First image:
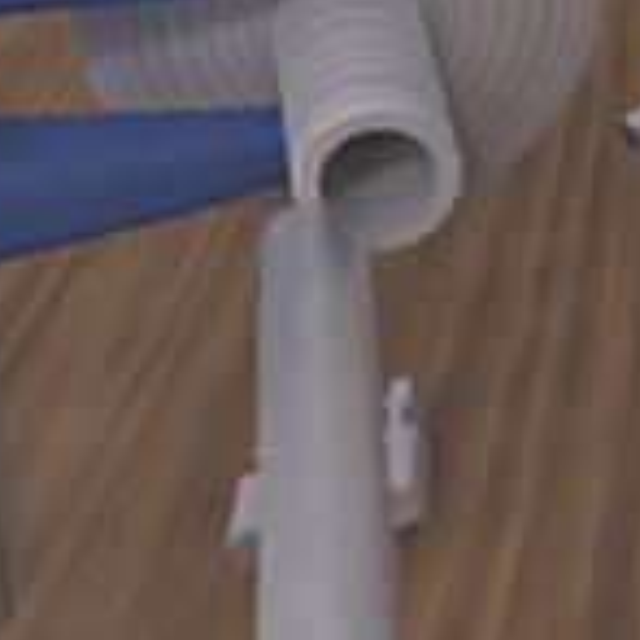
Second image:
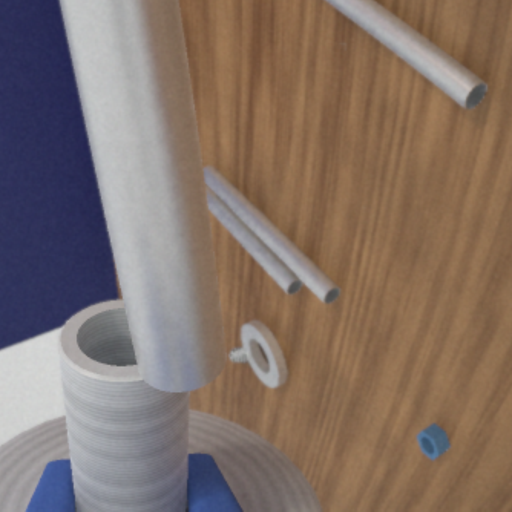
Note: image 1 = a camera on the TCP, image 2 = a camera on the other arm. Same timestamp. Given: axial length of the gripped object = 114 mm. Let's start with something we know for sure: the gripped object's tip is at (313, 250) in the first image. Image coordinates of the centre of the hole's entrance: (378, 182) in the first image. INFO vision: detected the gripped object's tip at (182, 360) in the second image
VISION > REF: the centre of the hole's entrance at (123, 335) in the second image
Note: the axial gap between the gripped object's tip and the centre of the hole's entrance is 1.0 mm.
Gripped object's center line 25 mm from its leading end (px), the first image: (319, 380)
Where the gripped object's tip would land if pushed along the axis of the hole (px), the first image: (312, 245)
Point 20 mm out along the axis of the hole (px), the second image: (116, 183)

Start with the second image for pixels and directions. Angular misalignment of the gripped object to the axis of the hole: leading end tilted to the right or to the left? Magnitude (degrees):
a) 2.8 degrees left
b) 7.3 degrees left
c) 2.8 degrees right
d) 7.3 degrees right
d

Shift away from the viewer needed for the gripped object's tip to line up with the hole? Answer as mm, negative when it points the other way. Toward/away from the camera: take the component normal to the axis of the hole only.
+6

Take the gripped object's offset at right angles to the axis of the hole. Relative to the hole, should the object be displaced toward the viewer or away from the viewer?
Away from the viewer

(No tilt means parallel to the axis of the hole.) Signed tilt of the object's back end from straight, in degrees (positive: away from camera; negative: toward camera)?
-3.4°

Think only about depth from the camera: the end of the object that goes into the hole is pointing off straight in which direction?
Away from the camera
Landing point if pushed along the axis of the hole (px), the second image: (182, 366)
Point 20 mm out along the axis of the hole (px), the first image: (403, 304)
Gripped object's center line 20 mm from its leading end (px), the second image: (156, 208)

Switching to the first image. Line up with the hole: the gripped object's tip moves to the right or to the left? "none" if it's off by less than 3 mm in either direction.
Right

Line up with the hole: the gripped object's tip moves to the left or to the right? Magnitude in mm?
7 mm right
